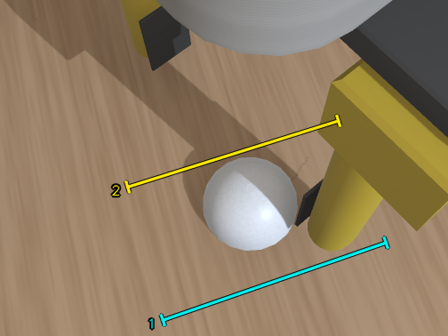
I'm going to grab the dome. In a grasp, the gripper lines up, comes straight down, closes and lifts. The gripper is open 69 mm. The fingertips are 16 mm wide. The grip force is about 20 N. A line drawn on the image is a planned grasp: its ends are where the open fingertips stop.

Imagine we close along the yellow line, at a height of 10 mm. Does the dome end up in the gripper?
No
